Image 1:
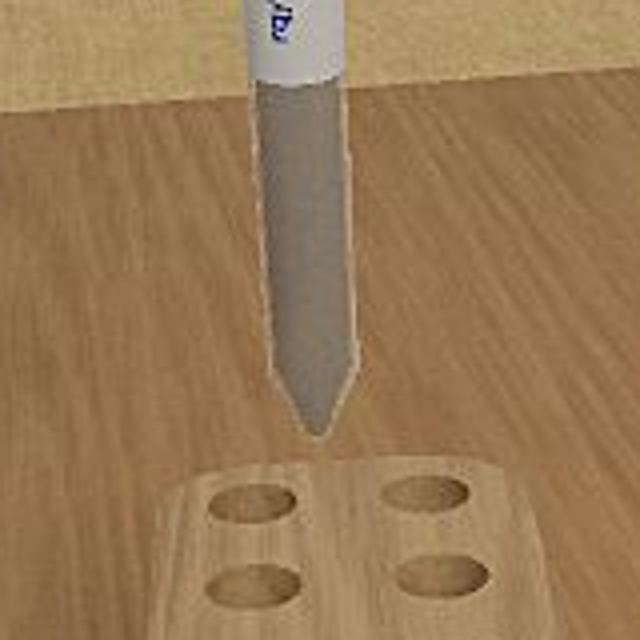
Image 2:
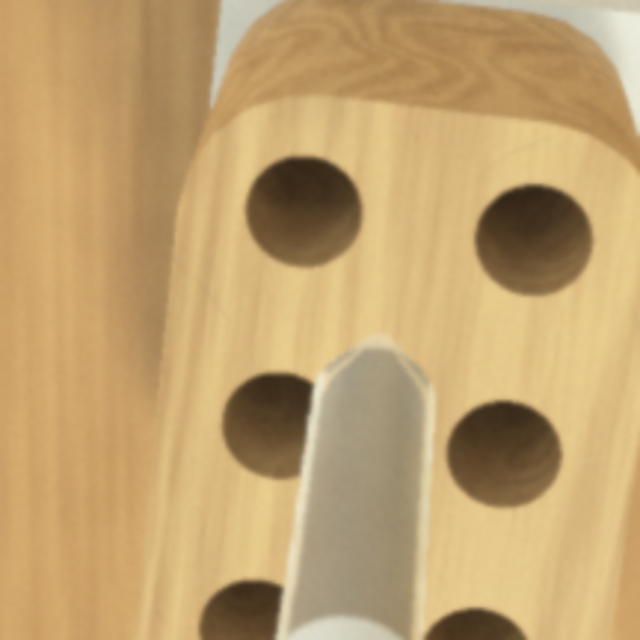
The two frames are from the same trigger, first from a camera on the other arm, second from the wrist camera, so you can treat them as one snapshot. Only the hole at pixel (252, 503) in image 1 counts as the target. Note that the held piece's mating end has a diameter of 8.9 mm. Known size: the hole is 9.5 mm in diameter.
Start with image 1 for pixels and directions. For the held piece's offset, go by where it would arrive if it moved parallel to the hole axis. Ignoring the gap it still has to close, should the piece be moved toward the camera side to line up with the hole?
No

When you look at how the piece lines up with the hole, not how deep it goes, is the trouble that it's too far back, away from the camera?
No

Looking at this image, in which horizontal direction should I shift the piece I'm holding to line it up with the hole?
To the left.

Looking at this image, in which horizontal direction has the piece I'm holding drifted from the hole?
To the right.

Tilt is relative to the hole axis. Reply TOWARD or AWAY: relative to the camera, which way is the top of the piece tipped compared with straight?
TOWARD

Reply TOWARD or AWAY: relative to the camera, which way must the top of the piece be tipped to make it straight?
AWAY

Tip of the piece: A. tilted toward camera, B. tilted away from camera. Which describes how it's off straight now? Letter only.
B
